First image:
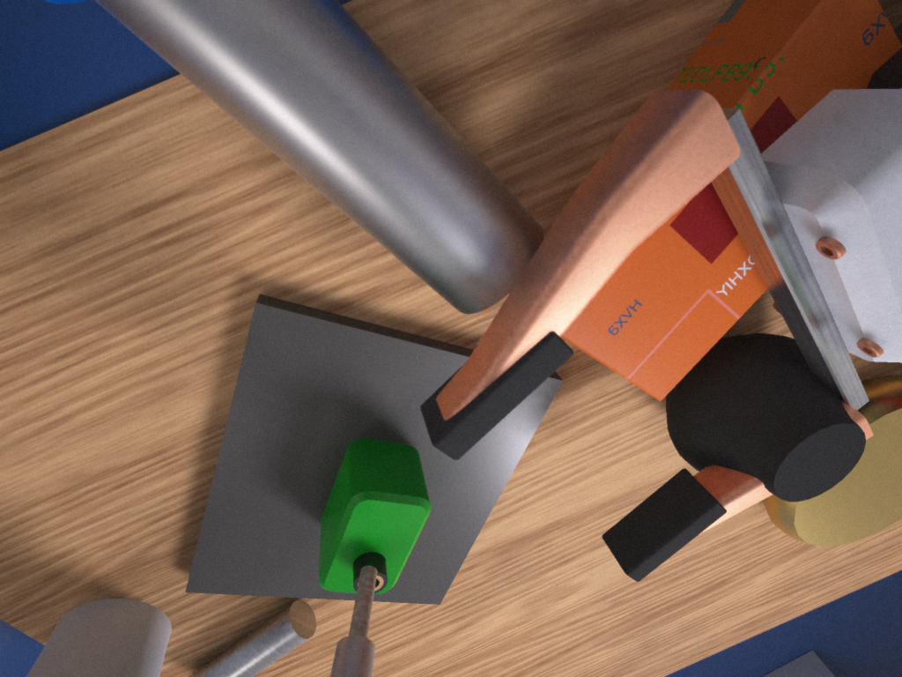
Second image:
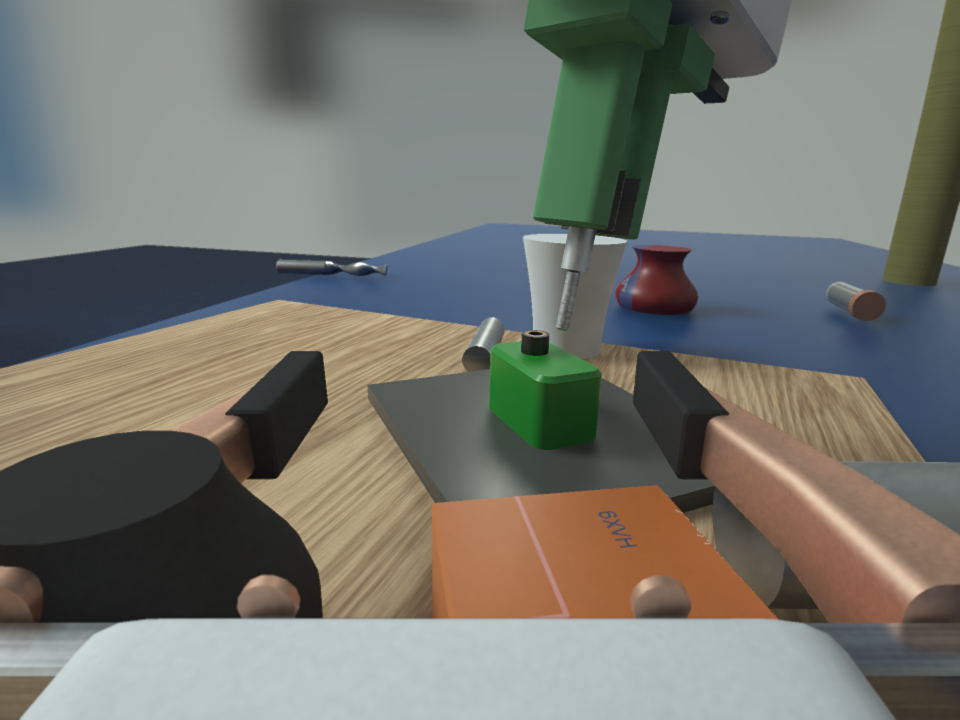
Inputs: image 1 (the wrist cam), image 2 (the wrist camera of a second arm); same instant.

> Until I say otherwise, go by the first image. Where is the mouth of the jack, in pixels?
x=370, y=583
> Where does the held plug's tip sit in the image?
x=369, y=569
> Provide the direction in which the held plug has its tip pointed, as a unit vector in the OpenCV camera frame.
[0.00, -0.45, 0.89]
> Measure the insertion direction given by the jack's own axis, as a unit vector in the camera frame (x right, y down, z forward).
[-0.21, -0.45, 0.87]
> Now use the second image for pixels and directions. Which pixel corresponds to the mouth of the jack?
x=535, y=333
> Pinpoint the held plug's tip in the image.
x=562, y=330
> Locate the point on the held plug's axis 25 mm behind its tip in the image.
x=579, y=246
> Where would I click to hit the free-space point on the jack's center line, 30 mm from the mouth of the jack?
x=541, y=236
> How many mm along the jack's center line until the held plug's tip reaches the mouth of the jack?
3 mm
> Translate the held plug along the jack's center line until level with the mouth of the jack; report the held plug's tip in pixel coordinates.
x=561, y=340
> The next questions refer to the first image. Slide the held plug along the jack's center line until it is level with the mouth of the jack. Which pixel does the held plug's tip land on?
x=368, y=557
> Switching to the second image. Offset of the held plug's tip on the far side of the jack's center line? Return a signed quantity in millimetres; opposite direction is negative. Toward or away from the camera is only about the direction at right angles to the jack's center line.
-6
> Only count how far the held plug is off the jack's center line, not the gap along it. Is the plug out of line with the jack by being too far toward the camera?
Yes
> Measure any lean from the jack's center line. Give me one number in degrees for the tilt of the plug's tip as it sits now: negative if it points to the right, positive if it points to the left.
+8°
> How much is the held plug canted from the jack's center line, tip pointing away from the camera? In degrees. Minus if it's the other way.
-9
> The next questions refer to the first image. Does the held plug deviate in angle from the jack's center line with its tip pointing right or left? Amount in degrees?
right, 12°
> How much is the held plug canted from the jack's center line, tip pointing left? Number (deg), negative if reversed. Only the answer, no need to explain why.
-12
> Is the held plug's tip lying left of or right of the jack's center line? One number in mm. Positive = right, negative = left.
0
